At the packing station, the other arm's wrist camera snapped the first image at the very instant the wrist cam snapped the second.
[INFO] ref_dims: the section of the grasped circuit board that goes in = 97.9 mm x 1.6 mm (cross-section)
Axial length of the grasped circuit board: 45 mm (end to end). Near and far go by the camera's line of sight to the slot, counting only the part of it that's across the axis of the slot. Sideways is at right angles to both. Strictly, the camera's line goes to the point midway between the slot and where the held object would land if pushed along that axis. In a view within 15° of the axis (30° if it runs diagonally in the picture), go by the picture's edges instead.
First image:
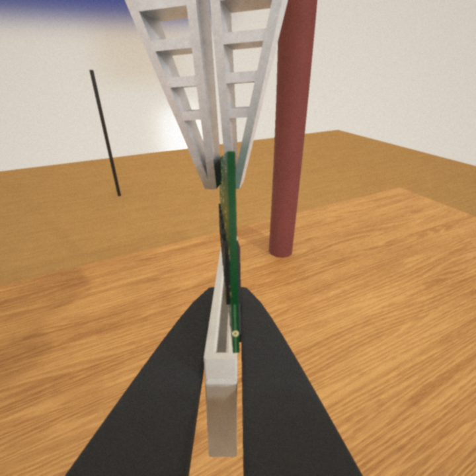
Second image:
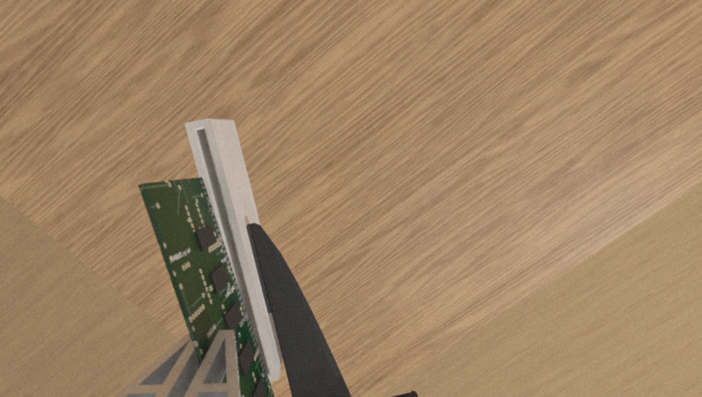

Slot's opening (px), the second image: (234, 259)
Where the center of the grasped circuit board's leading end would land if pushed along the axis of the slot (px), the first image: (227, 292)
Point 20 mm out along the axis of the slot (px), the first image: (226, 232)
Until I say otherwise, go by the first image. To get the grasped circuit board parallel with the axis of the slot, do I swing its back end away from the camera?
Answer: No
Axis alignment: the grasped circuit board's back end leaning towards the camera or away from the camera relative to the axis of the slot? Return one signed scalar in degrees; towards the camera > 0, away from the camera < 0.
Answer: -5
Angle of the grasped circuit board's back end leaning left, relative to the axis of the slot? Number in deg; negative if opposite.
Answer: 1
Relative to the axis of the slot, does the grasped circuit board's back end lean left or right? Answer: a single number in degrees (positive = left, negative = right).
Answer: 1
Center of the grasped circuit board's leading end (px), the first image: (226, 275)
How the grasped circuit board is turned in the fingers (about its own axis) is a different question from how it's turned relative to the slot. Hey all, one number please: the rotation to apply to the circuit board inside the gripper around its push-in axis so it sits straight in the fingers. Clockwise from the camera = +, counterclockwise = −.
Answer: 16°
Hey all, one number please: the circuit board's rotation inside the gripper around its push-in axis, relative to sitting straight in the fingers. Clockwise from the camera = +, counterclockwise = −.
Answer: -16°
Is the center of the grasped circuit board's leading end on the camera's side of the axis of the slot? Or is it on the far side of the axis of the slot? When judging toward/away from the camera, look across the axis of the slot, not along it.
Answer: Camera's side
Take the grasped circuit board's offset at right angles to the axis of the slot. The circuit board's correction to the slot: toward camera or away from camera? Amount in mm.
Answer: Away from camera, 15.7 mm.
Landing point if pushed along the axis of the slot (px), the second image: (246, 296)
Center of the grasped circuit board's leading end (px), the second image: (242, 304)
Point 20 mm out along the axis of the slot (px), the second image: (221, 277)
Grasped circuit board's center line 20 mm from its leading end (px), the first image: (225, 225)
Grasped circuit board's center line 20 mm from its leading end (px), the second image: (227, 325)
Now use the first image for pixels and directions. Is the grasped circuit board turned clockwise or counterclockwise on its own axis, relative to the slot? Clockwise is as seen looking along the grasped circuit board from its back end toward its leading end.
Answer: Counterclockwise
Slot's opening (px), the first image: (227, 274)
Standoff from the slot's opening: 0.0073 m
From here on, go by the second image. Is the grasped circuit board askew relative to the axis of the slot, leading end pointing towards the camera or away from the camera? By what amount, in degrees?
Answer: 3° away
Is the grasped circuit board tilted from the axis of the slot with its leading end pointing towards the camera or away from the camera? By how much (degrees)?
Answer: 3° away
